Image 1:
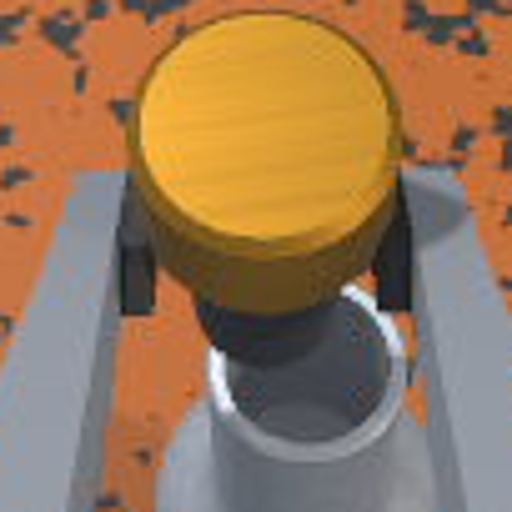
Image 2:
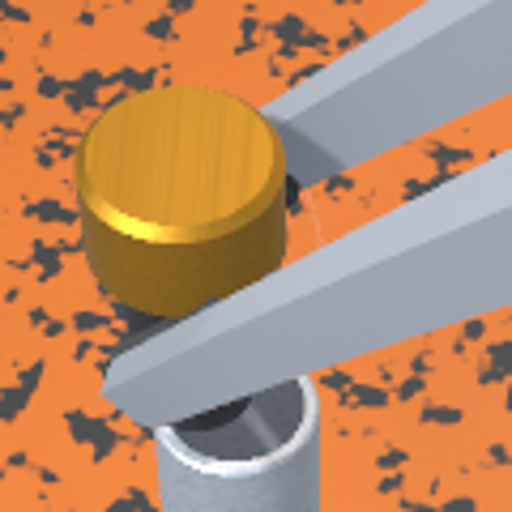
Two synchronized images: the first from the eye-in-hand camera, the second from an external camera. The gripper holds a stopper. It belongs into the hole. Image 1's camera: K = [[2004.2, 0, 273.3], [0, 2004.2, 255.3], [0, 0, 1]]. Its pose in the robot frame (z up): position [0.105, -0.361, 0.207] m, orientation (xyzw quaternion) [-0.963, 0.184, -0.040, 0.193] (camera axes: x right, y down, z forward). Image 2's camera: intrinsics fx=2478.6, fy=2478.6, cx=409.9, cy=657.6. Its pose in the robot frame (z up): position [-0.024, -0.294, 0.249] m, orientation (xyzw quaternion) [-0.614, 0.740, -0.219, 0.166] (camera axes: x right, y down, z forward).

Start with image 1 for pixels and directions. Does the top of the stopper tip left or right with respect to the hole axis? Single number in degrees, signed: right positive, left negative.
-0.3
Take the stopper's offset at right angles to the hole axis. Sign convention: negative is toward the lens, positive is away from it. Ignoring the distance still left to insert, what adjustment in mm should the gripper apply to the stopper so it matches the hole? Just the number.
-2.7
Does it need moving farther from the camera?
No.
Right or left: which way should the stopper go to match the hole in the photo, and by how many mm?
Right, 3.6 mm
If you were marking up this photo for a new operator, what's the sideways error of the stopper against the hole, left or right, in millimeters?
Left, 3.6 mm
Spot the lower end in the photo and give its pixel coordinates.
(265, 301)
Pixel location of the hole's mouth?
(306, 363)
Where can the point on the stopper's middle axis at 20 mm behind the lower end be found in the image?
(264, 199)
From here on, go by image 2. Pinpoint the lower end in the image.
(196, 384)
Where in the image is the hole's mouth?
(235, 405)
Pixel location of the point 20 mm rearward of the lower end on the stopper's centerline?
(186, 248)
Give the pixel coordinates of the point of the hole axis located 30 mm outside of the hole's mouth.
(223, 201)
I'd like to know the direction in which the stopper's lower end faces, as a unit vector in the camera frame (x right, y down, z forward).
[-0.03, 0.52, 0.85]
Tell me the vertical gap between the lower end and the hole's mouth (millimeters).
7.0
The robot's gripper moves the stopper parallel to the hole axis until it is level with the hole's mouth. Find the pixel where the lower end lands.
(200, 428)
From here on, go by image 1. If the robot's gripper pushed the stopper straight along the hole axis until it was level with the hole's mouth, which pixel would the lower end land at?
(265, 331)
